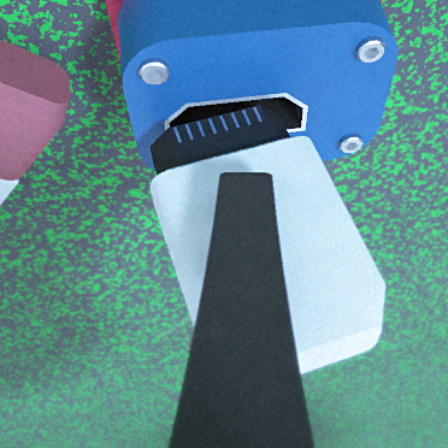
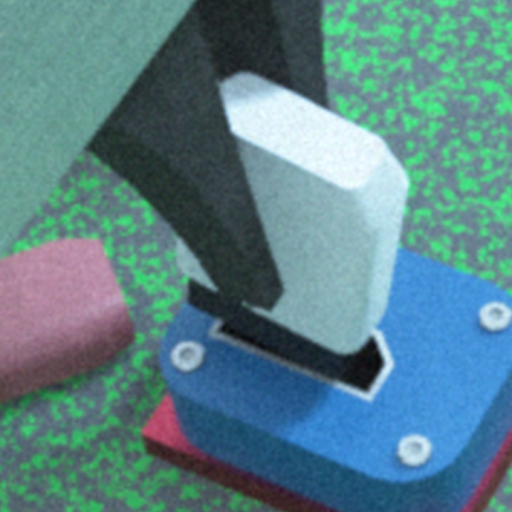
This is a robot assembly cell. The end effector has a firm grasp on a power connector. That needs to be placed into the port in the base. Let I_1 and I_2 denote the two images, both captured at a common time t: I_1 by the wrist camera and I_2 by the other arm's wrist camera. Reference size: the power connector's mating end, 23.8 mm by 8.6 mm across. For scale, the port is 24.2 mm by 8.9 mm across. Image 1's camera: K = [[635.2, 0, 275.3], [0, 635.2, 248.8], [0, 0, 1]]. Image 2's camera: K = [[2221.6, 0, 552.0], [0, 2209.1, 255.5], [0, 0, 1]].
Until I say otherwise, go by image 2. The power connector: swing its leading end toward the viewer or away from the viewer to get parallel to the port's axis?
Toward
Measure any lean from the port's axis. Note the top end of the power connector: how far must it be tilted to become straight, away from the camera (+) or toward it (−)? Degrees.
5°
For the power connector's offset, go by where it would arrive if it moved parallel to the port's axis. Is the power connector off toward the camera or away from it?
away
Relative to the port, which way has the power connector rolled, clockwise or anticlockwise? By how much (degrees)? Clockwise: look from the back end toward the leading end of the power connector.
0°
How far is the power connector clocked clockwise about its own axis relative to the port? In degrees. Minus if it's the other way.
0
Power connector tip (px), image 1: (215, 132)
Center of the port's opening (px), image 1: (237, 118)
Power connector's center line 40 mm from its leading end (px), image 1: (296, 326)
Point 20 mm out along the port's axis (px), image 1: (254, 210)
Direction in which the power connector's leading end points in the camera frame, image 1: [-0.35, -0.81, 0.48]
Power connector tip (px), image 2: (277, 320)
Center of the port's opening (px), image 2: (307, 338)
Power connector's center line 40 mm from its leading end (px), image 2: (294, 156)
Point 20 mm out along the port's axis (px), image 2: (290, 254)
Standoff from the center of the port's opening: 0.2 cm
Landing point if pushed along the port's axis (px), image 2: (279, 329)
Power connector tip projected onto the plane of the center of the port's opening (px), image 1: (213, 122)
